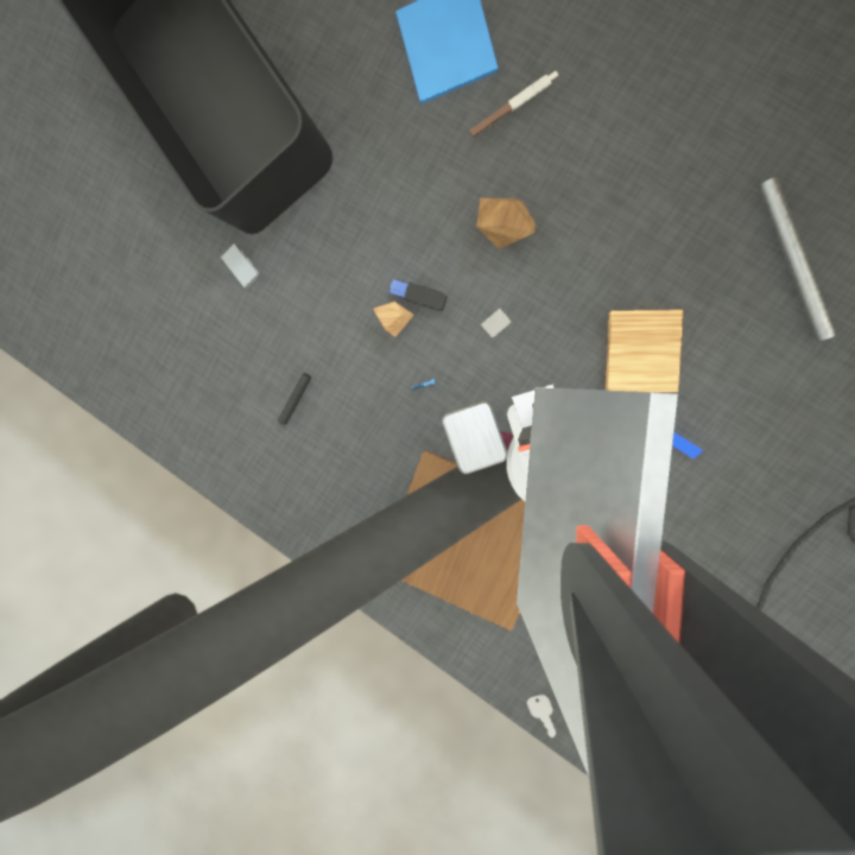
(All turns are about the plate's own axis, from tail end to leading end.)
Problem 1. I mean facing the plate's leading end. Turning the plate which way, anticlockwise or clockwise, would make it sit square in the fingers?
Clockwise
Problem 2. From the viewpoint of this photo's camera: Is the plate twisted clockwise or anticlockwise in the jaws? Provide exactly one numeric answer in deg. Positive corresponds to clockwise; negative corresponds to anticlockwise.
5
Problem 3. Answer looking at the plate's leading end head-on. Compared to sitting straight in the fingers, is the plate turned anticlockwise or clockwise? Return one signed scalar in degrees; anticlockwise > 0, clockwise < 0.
5
